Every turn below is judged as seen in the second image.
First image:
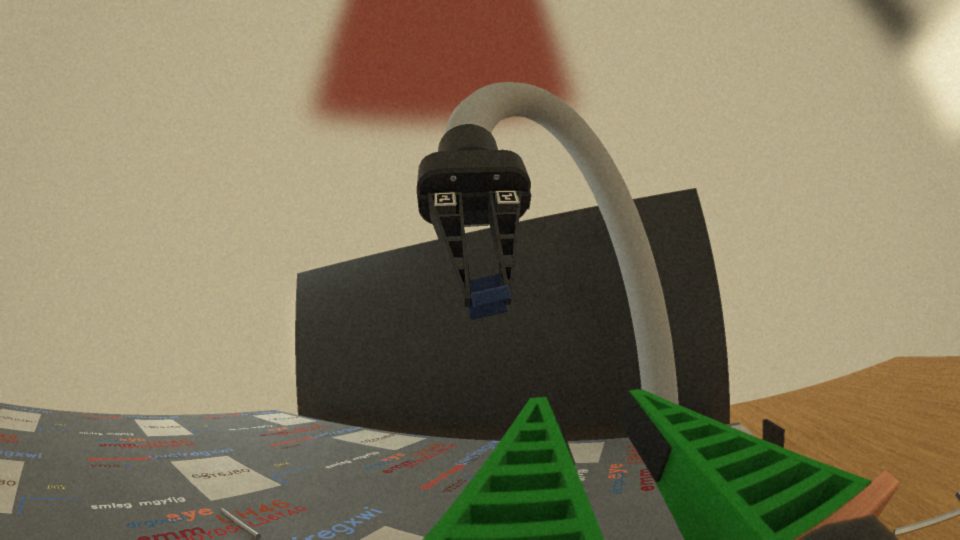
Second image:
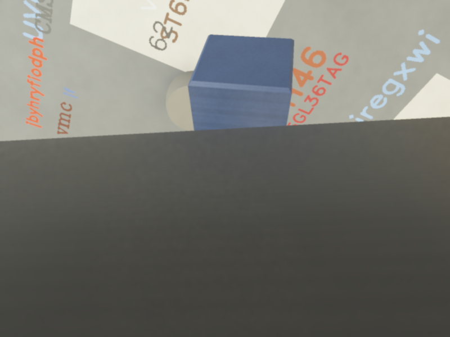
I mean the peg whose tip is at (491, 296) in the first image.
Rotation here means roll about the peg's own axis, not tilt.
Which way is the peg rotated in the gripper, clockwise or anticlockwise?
clockwise
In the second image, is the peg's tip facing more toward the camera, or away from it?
away
